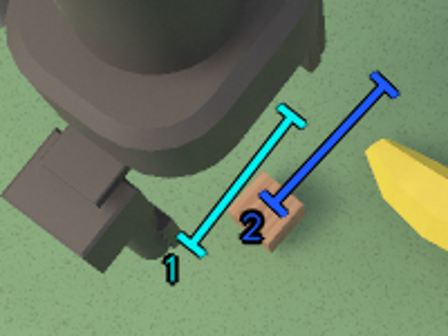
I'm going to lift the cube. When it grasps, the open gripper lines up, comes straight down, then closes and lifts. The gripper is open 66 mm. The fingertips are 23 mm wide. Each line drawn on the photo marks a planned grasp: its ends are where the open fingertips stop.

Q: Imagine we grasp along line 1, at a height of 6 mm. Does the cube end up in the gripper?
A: Yes.
